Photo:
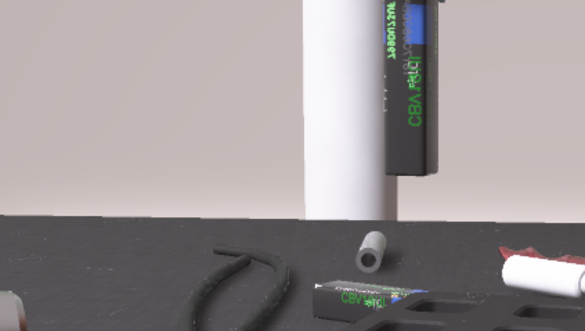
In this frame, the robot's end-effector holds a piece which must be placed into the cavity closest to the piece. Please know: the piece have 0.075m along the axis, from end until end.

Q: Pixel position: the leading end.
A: x=411, y=174
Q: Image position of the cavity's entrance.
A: x=443, y=305
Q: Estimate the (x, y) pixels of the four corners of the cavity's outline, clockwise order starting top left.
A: x=404, y=310, x=425, y=298, x=480, y=301, x=462, y=313
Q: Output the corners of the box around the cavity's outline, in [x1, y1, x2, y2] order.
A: [404, 298, 480, 313]
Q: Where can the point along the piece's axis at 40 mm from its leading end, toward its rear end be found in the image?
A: x=411, y=32
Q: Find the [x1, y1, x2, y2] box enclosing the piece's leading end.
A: [385, 172, 437, 176]
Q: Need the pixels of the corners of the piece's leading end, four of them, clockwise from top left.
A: x=385, y=175, x=400, y=172, x=437, y=173, x=423, y=176
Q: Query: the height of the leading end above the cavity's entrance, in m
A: 0.0385 m
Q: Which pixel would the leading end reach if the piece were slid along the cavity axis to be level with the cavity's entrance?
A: x=412, y=304
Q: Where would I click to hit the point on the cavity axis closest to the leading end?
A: x=444, y=175
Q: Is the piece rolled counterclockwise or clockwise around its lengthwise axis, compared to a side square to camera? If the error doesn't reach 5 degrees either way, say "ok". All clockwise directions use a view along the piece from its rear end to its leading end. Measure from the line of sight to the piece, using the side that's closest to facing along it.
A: Clockwise
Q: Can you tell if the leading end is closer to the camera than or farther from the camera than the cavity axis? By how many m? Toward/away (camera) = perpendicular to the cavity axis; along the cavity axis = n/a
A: Unclear from this view: somewhere between 0.0020 m closer and 0.0080 m farther. A closer look or another angle would help.
